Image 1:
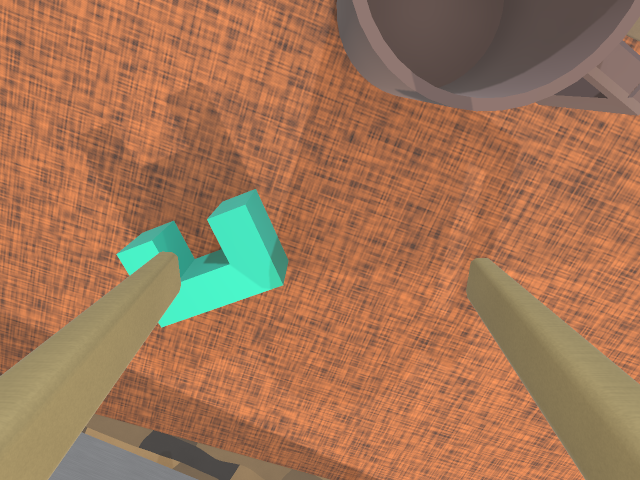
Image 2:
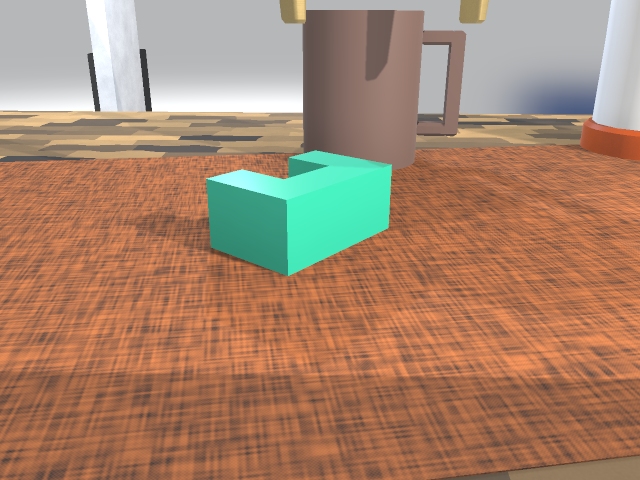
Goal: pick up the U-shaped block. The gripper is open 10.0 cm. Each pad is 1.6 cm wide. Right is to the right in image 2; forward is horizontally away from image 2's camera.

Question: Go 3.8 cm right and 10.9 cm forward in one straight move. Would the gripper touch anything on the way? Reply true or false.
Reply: true
